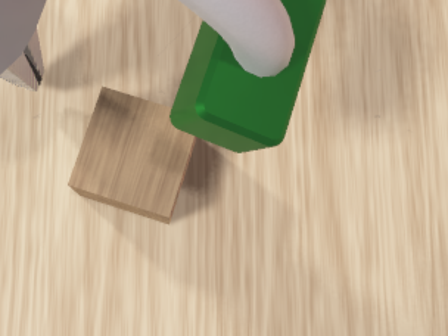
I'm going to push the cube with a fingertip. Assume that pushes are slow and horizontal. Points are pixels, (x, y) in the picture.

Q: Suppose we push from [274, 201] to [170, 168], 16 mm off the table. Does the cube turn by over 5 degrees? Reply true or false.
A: false
